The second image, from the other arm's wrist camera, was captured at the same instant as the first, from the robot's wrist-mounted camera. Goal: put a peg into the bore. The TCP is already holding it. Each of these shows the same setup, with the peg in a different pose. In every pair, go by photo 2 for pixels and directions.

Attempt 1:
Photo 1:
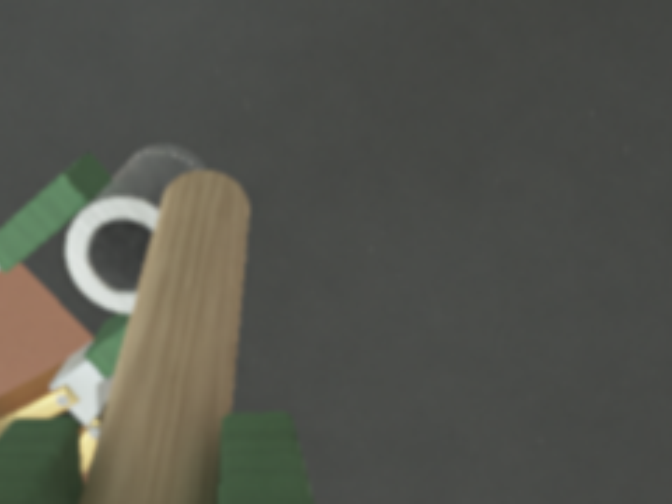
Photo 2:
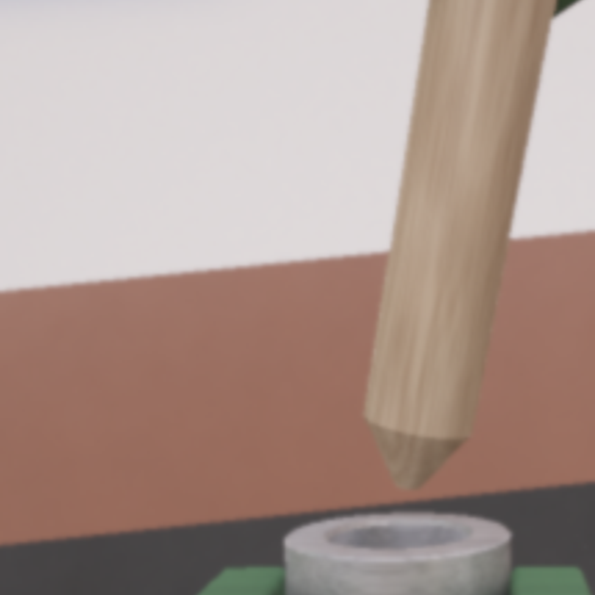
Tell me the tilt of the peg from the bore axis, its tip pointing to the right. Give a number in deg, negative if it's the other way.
-11

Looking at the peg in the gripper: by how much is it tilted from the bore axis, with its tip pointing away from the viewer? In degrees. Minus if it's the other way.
+9

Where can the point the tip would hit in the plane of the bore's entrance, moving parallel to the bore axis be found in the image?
(407, 499)

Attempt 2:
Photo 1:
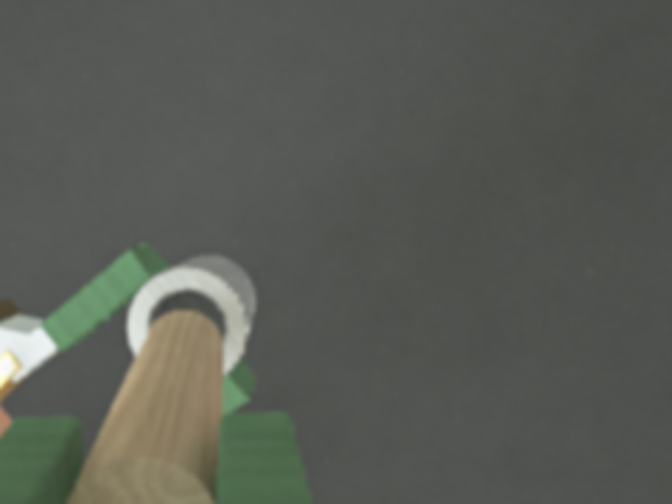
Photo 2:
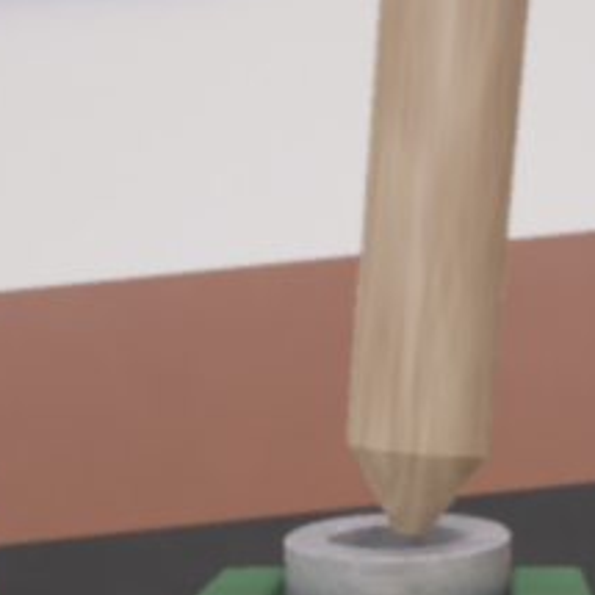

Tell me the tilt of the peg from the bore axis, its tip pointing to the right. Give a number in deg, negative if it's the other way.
-6

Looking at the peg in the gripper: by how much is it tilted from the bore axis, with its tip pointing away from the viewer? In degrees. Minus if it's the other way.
0

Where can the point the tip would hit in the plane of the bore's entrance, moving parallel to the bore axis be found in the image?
(411, 534)

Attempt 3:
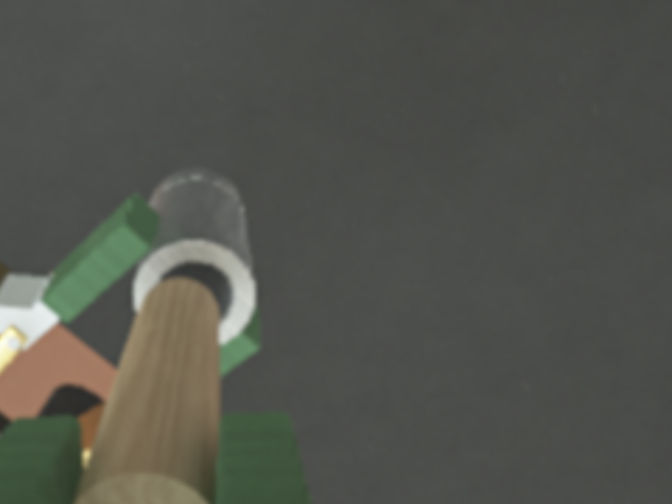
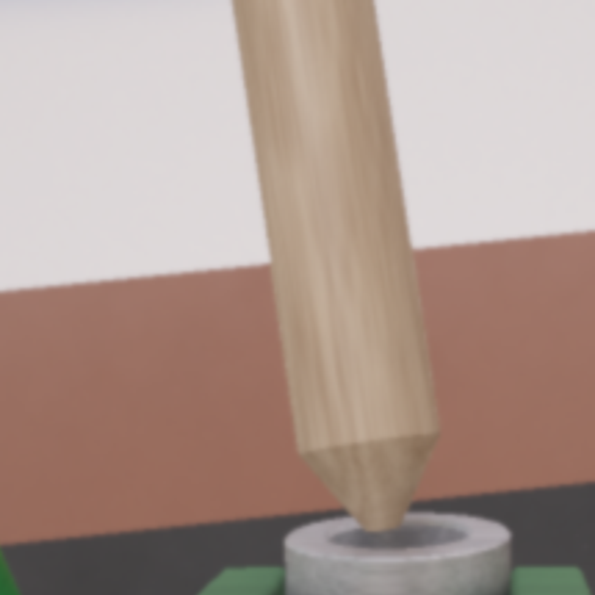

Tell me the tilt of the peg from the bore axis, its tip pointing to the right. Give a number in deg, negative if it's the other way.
+7

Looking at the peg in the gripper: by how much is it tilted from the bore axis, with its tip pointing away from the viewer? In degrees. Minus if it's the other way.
-7

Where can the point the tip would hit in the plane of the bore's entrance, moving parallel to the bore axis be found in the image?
(383, 536)

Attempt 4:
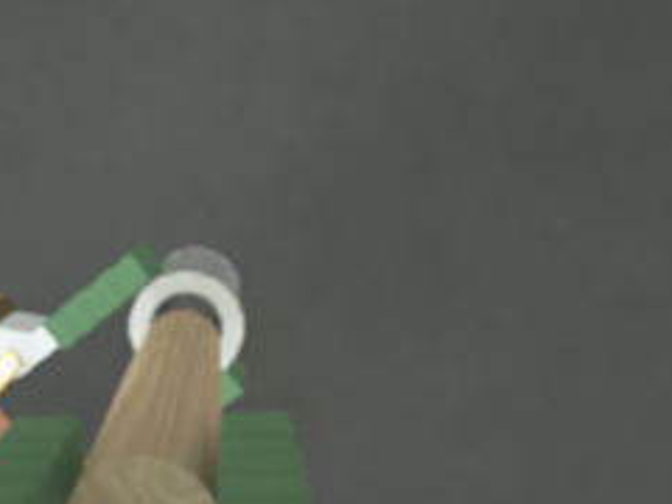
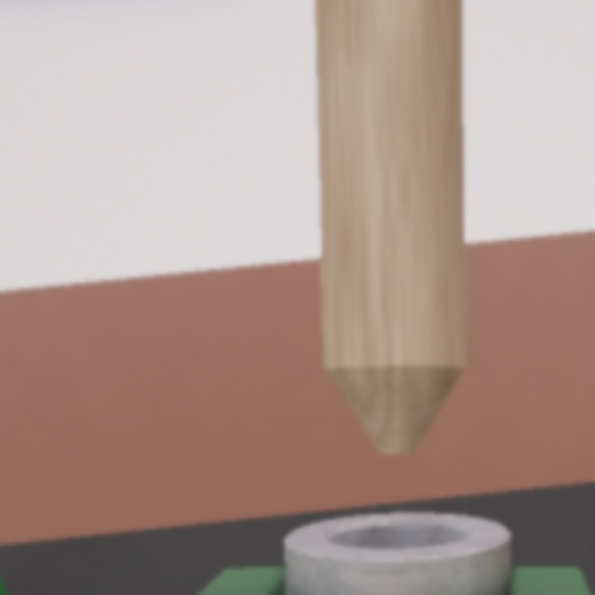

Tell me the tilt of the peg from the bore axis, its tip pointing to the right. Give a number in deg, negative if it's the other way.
0

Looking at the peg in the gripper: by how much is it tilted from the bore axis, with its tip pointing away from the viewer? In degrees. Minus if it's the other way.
0

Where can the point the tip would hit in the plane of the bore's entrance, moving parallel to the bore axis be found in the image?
(398, 532)

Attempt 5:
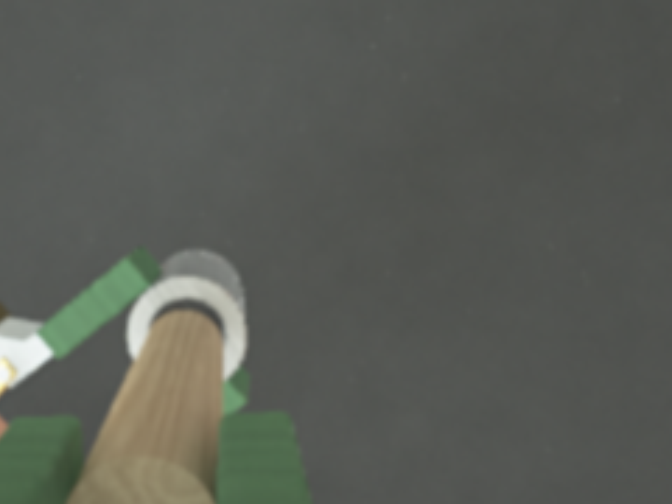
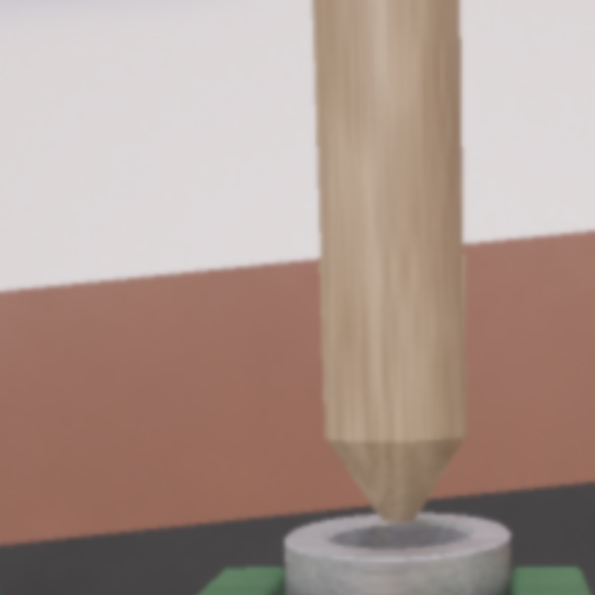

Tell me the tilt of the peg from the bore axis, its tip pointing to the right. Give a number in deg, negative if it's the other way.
0

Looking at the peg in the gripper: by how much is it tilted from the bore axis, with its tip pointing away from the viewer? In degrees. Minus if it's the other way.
0

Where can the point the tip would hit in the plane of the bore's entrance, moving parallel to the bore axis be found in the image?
(398, 532)

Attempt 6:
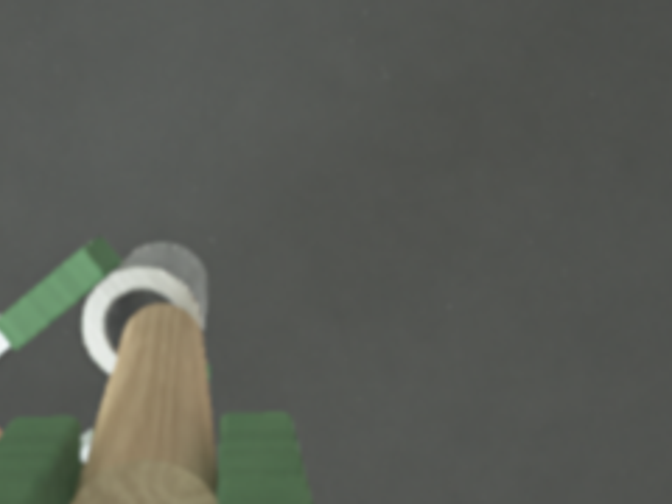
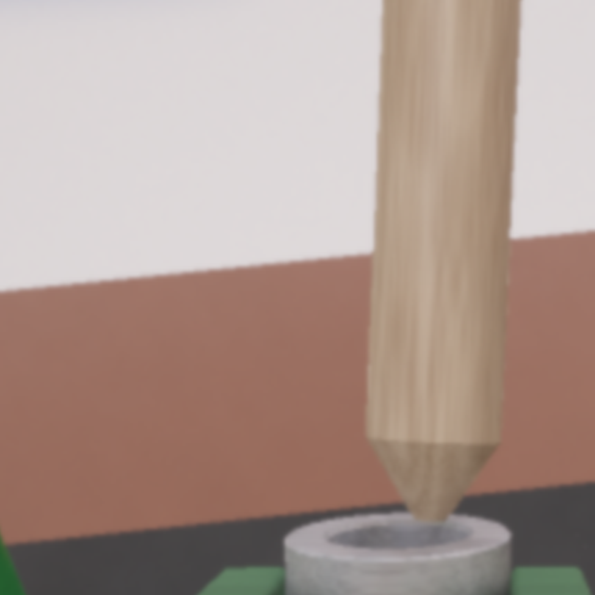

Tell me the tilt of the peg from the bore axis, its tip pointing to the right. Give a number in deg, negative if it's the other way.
-3

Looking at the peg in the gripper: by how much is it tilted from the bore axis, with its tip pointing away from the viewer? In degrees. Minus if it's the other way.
-2

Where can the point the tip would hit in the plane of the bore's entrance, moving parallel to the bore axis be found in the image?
(430, 526)
